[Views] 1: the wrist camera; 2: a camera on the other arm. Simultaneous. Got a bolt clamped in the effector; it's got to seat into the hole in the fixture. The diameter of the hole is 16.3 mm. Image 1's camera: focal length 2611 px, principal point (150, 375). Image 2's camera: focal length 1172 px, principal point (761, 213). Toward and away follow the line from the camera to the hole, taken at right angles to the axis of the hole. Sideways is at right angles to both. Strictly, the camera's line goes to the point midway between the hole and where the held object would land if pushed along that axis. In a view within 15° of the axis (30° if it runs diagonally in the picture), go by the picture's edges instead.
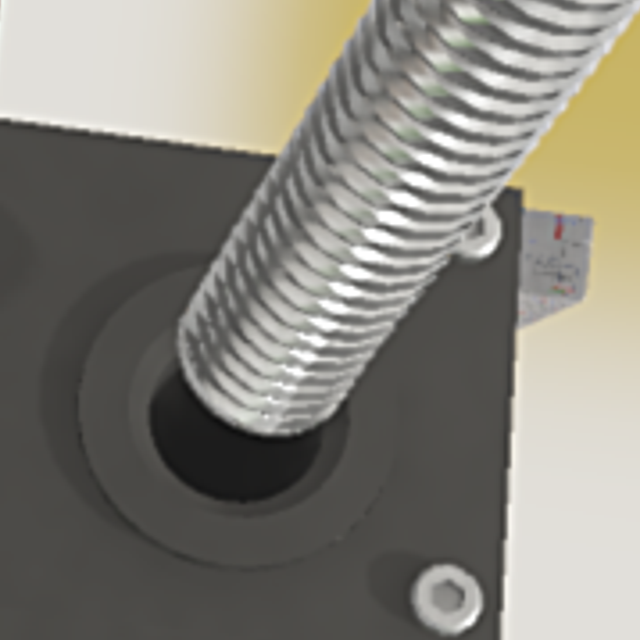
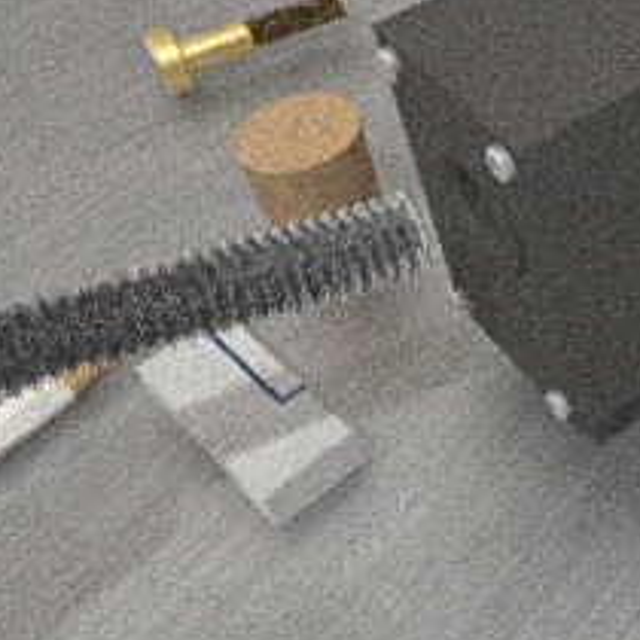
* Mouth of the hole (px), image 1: (239, 411)
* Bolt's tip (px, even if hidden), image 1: (260, 357)
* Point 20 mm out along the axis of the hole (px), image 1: (272, 329)
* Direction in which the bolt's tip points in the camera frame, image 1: [-0.28, 0.46, 0.84]
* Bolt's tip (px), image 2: (415, 233)
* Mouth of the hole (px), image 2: (472, 207)
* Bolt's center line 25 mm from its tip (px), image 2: (268, 275)
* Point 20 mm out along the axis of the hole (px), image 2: (371, 262)
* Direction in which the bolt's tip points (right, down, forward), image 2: [0.83, -0.27, 0.49]
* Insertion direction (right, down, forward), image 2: [0.75, -0.48, 0.46]
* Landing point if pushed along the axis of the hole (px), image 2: (468, 203)
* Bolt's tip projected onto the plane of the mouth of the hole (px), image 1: (243, 401)

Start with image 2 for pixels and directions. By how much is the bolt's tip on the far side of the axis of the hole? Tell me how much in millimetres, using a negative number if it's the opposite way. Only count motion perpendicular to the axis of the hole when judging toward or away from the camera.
1

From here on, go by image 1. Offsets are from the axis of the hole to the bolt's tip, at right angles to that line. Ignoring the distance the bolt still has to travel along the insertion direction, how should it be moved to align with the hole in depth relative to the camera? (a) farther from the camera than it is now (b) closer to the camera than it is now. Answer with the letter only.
b

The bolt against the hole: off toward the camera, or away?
away
